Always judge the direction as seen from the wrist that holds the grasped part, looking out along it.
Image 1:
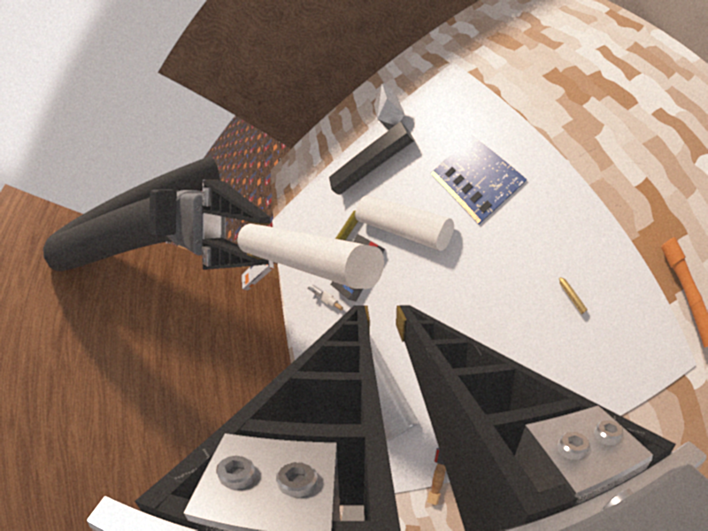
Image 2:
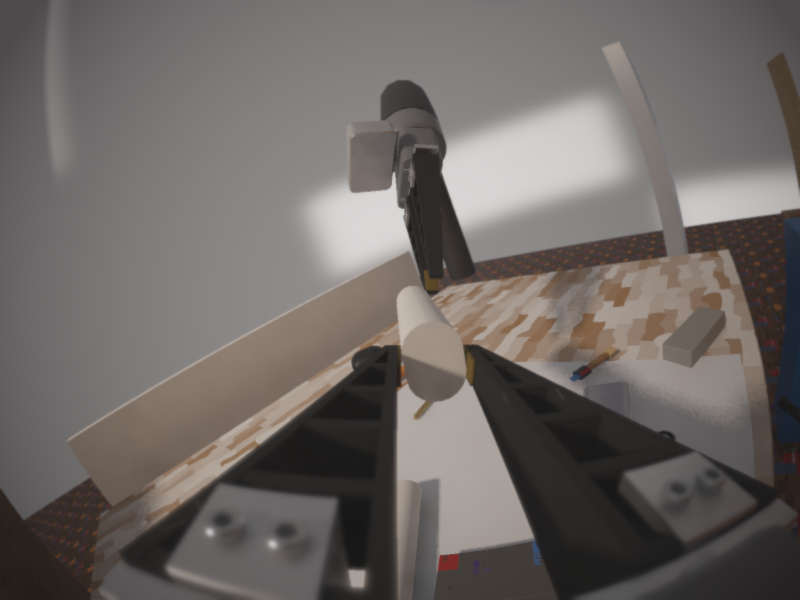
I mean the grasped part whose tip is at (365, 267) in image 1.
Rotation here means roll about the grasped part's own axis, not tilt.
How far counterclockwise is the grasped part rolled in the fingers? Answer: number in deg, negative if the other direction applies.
10.9
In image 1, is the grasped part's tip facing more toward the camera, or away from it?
Toward
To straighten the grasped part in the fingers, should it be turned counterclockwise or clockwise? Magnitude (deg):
10.9 deg clockwise
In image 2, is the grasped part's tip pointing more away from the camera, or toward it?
Away
